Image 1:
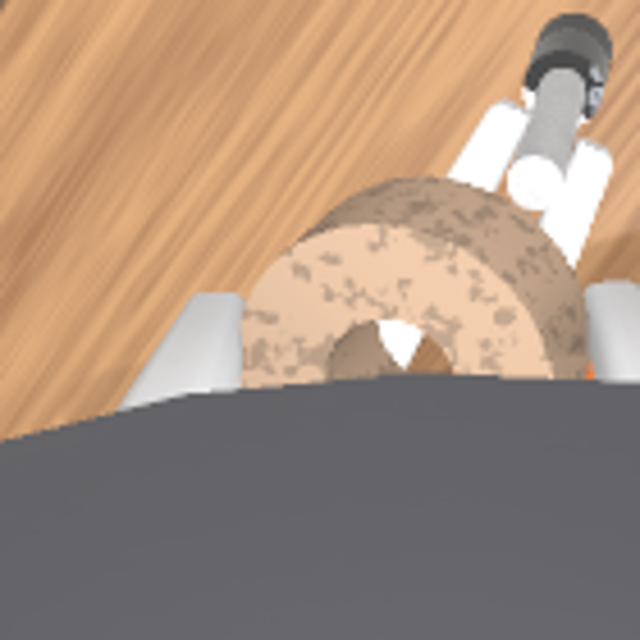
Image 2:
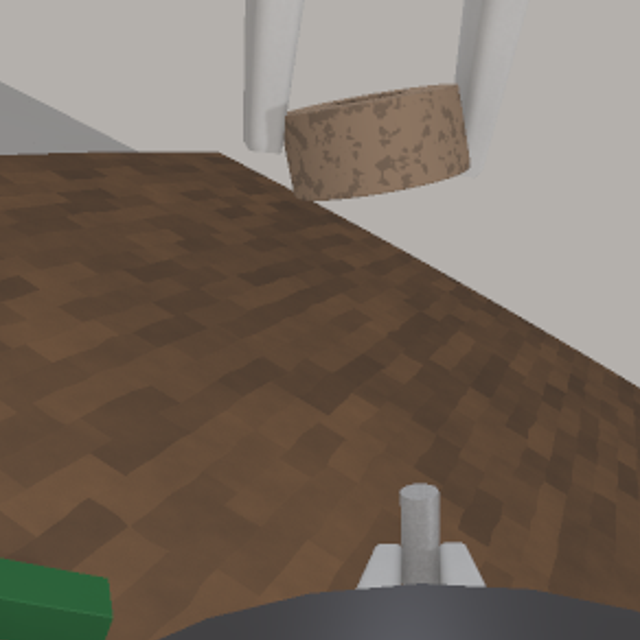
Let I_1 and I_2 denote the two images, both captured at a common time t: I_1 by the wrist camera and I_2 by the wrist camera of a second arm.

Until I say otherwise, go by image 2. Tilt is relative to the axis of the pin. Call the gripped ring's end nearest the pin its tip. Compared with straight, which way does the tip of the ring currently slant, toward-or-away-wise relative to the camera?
Away from the camera
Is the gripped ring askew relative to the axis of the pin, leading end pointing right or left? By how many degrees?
right, 8°
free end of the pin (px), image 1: (534, 183)
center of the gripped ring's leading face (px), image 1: (438, 324)
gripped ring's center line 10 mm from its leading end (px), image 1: (405, 365)
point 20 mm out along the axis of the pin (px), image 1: (518, 235)
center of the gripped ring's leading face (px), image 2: (382, 180)
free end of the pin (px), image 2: (419, 491)
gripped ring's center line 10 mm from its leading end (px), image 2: (372, 121)
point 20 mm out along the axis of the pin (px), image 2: (417, 387)
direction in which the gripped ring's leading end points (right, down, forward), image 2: [0.16, 0.89, 0.43]
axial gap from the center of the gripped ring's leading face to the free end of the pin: 0.0560 m
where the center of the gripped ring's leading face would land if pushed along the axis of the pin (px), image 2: (391, 489)
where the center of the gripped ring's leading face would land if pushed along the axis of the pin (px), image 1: (502, 156)
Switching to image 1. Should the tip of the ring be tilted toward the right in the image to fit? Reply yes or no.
no
